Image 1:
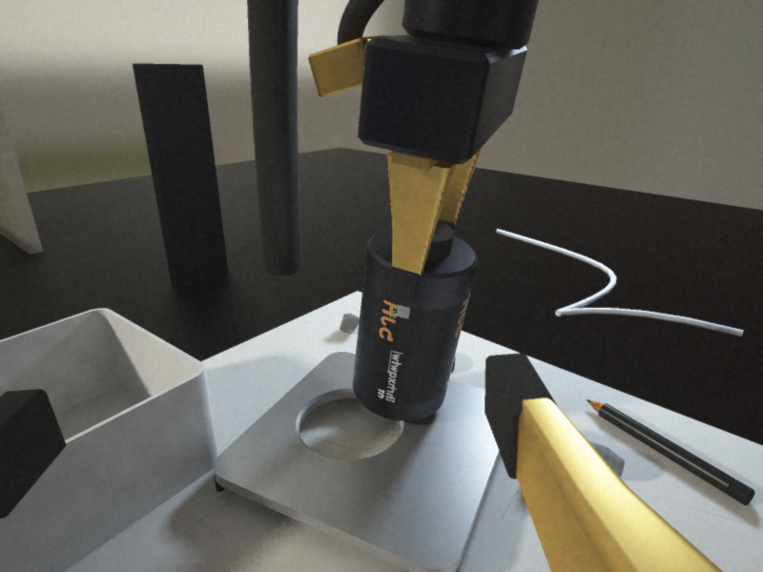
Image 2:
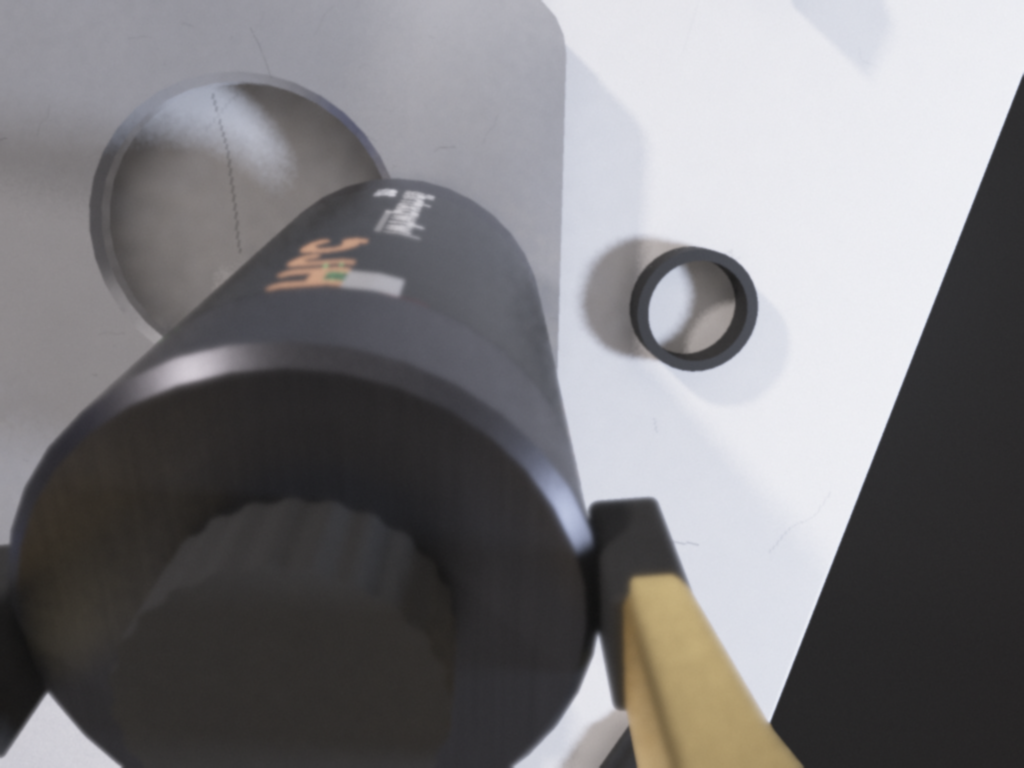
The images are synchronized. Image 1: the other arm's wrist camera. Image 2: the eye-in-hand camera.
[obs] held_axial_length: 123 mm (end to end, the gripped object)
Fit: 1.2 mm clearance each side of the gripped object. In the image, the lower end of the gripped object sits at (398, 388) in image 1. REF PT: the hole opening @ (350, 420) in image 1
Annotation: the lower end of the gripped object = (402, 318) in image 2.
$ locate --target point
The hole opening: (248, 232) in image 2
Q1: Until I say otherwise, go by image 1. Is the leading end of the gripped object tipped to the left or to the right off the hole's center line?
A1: left

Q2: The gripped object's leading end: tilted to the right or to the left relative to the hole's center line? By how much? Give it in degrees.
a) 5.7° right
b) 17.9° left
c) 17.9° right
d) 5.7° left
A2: d

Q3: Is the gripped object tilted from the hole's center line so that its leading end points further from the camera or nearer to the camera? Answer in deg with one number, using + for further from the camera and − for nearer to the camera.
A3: 6.6

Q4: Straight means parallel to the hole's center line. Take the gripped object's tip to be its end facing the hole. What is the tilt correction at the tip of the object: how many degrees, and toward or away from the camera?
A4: 6.6° toward the camera

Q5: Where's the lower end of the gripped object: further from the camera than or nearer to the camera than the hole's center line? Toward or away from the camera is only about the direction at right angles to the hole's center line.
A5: further
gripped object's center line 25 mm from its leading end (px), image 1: (403, 360)
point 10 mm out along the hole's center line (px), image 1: (349, 408)
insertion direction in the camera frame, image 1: [-0.01, 0.91, 0.41]
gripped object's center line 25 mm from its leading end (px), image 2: (390, 355)
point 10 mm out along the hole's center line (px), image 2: (239, 235)
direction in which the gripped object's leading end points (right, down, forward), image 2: [-0.04, -0.37, 0.93]
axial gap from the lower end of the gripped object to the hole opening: 9.1 mm
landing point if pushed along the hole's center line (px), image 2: (403, 312)
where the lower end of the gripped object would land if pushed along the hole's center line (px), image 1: (398, 398)

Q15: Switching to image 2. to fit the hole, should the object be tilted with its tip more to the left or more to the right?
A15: left

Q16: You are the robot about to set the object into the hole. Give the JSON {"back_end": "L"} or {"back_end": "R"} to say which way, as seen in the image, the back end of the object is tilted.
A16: {"back_end": "L"}
